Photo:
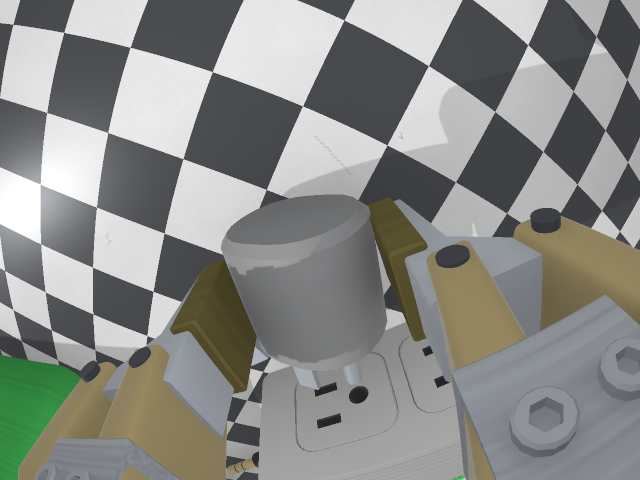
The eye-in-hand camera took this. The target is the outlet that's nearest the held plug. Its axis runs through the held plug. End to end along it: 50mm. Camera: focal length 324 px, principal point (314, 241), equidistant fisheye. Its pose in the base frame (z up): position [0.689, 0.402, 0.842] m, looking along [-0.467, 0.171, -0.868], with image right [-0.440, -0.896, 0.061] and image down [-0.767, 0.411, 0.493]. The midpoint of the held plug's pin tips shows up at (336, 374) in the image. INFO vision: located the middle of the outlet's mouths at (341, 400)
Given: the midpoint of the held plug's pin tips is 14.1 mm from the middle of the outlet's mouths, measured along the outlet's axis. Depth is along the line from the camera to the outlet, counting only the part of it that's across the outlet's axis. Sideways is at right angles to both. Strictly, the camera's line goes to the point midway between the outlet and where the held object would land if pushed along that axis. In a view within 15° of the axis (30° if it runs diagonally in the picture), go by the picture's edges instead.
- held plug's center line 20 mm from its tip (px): (321, 324)
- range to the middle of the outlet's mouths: 10.9 cm
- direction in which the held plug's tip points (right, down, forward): [0.23, 0.88, 0.41]
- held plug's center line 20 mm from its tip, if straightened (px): (304, 334)
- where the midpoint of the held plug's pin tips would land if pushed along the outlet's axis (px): (353, 396)

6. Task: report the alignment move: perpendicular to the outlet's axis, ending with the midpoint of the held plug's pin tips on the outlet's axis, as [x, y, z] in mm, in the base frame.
[0.0, 4.3, 0.0]

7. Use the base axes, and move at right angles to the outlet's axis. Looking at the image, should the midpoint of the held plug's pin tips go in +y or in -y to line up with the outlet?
+y

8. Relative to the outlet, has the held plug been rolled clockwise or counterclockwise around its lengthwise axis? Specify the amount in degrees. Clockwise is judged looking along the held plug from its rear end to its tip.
clockwise, 32°

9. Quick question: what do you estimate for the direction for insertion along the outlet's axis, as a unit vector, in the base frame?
[-1.00, 0.00, 0.00]

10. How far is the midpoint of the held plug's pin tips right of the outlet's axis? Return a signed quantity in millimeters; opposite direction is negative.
4

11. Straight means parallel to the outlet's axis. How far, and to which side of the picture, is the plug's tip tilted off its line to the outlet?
14° to the left

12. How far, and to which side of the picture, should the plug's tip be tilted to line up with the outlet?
14° to the right
